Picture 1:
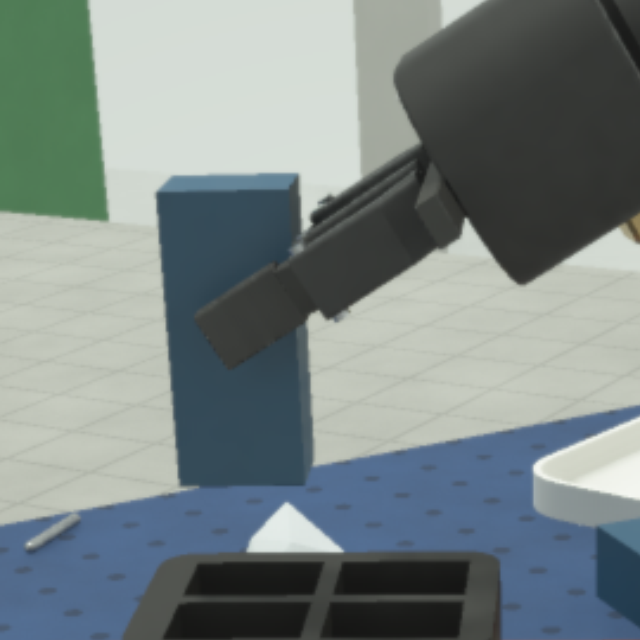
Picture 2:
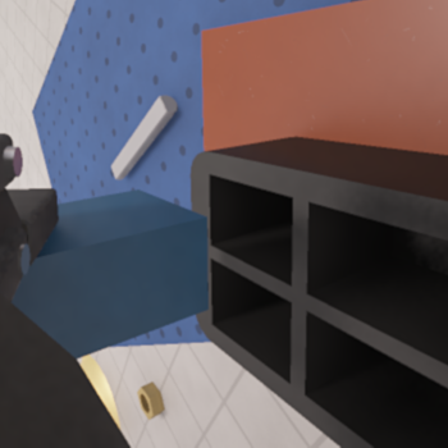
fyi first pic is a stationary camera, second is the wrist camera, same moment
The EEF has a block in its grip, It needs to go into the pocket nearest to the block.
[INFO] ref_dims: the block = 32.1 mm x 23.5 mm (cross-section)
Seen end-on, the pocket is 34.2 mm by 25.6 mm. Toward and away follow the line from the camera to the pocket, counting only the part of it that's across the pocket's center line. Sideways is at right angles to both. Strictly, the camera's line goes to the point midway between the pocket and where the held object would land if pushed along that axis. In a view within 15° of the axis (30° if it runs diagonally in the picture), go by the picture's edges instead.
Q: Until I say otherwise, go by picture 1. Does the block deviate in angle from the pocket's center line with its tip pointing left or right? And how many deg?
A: left, 0.2 degrees

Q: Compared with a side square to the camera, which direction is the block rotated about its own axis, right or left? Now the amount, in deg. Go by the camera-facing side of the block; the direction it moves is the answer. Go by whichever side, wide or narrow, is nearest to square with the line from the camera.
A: left, 8.5 degrees

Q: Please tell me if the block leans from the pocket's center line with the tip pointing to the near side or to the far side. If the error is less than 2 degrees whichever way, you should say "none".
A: none
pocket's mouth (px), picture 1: (254, 578)
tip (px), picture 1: (247, 473)
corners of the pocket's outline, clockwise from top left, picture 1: (198, 562), (325, 561), (314, 595), (182, 596)
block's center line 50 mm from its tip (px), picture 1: (234, 277)
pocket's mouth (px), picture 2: (246, 224)
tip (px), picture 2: (170, 242)
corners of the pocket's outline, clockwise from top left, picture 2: (208, 173), (293, 197), (291, 286), (210, 245)
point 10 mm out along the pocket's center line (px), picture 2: (221, 231)
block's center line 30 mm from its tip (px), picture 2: (67, 269)
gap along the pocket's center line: 28.3 mm
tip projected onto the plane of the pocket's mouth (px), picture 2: (246, 220)
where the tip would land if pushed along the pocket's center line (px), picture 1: (255, 577)
